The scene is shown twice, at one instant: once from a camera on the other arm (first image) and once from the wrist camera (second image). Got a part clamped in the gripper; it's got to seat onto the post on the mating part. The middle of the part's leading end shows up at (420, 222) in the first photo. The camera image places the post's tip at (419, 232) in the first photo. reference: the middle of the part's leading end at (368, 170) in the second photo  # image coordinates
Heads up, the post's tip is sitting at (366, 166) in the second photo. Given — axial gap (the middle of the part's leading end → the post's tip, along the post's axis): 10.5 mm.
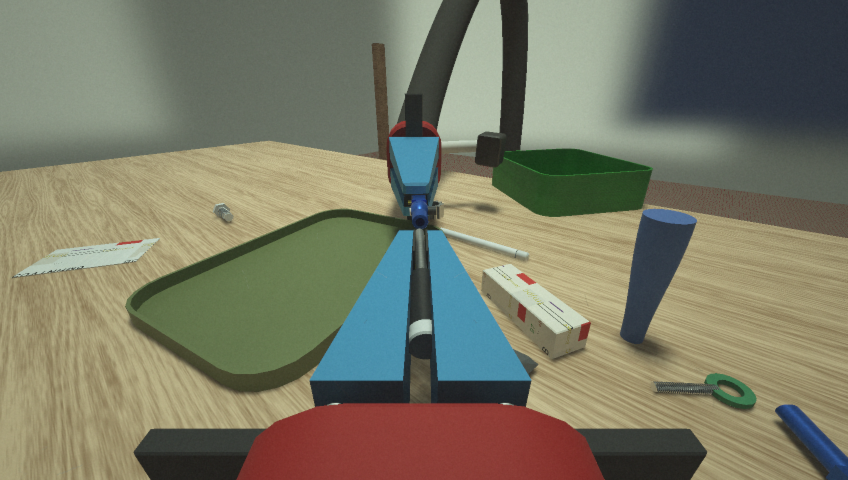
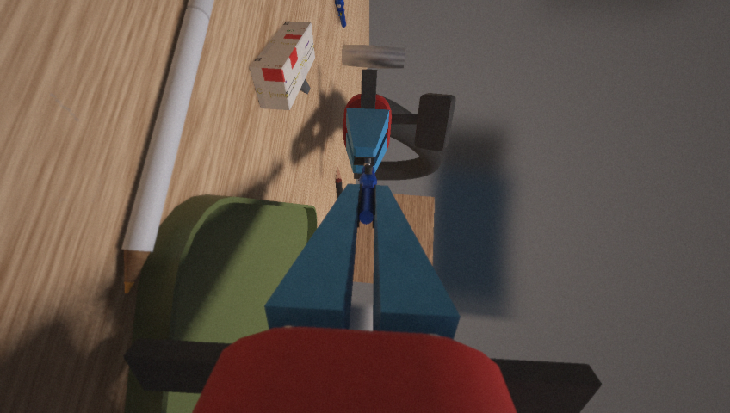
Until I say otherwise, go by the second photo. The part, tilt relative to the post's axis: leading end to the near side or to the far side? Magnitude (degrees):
0°
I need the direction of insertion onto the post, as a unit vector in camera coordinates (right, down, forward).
[0.04, -0.48, 0.87]
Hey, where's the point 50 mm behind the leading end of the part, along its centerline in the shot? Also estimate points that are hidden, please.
(366, 204)
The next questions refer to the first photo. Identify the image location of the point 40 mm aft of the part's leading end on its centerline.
(418, 198)
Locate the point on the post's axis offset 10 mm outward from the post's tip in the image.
(418, 224)
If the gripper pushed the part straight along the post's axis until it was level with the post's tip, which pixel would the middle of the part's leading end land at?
(420, 229)
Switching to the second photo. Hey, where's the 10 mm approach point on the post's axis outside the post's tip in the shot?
(366, 171)
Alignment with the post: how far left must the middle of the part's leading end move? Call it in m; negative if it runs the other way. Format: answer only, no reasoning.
0.0013
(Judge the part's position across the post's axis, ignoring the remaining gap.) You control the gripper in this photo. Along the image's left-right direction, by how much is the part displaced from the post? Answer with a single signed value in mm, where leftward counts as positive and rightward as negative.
-1.3 mm
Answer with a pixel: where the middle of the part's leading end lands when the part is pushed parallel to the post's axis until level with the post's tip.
(368, 165)
